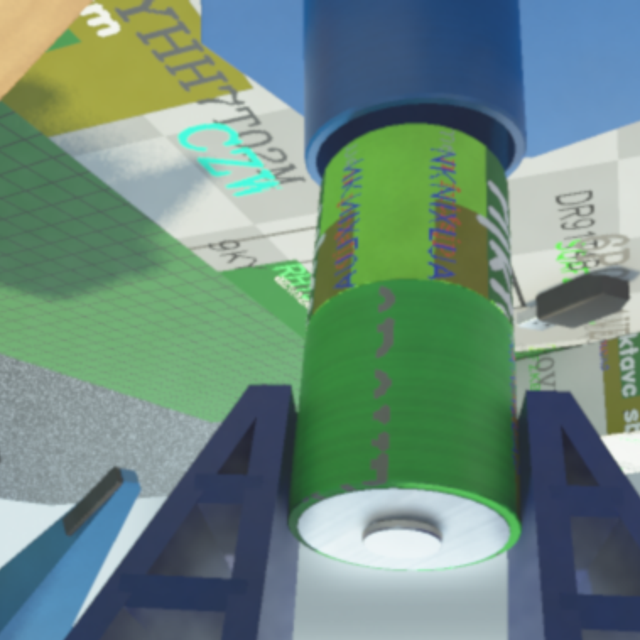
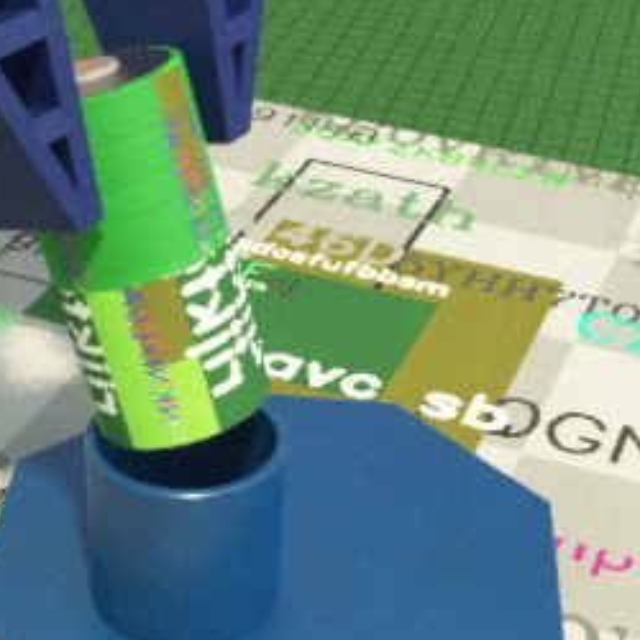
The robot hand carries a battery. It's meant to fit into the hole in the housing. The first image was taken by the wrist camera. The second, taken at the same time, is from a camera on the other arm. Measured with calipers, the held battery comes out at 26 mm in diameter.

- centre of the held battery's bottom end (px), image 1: x=412, y=198
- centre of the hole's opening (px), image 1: x=414, y=161
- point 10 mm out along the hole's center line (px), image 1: x=416, y=229
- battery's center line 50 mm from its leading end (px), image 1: x=402, y=533
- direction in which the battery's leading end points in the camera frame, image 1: [0.07, -0.89, 0.45]
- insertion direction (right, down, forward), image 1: [-0.01, -0.99, 0.16]
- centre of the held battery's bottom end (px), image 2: x=186, y=407
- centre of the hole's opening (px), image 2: x=186, y=435
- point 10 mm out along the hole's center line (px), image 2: x=186, y=379
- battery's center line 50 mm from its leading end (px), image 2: x=86, y=76
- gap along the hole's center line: 0.5 cm
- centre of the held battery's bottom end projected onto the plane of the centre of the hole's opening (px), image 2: x=186, y=436
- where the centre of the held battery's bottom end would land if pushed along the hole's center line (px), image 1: x=411, y=162
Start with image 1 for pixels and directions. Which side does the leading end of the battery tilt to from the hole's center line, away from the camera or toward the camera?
away
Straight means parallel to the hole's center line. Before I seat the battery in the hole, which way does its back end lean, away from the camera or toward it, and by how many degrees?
Toward the camera, by 18 degrees.
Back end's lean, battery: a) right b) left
b
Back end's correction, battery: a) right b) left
a
